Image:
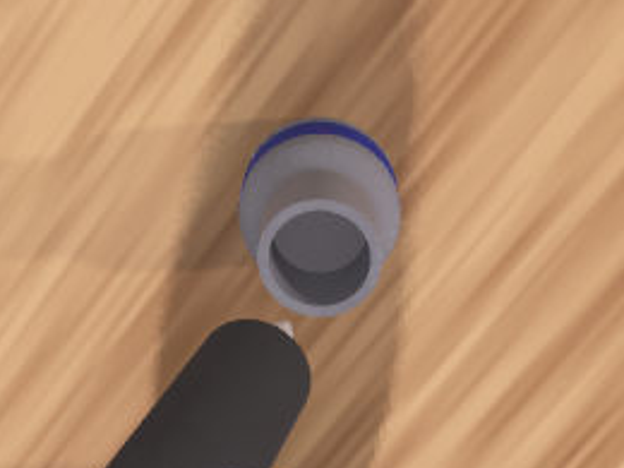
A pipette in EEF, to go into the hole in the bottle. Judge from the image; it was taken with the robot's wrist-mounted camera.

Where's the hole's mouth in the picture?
(319, 258)
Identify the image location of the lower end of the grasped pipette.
(284, 327)
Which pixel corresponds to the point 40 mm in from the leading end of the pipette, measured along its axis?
(197, 460)
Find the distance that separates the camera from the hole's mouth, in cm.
21.1 cm
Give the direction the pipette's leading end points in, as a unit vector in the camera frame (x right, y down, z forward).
[0.35, -0.24, 0.91]
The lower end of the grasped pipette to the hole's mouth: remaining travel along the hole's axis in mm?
28 mm
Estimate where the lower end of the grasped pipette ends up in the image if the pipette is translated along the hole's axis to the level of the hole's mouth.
(288, 259)
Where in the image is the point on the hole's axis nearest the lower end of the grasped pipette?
(319, 327)
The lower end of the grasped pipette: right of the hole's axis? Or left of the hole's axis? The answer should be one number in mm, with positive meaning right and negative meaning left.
-5
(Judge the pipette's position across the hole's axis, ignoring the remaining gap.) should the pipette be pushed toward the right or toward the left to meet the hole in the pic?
toward the right
